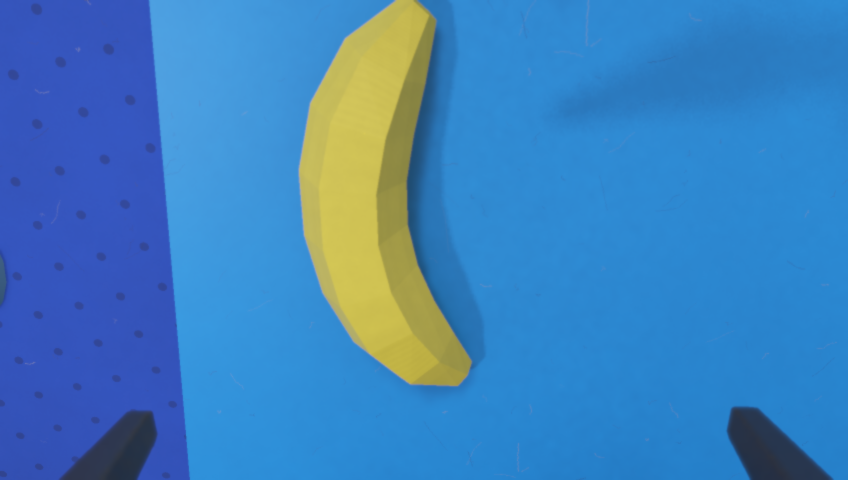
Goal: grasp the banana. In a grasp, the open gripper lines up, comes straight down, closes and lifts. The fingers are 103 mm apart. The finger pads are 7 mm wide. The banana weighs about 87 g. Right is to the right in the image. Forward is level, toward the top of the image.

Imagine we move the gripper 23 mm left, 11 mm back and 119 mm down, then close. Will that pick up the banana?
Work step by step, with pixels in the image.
Open fingertips: [220, 225] and [521, 221]
Their height above the table: 13 mm
Way in: clear.
The fingers overlap it by 18 mm from their tips.
Width at the pads: 35 mm
Once gripped, the pads press on it about 5° from head-on.
Weight: about 87 g
Center of mass: [376, 226], 7 mm horizontally from the middle of where it's gripped
The pads can hold that.
Answer: Yes.

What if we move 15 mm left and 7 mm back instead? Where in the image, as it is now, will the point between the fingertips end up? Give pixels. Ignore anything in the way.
[359, 450]
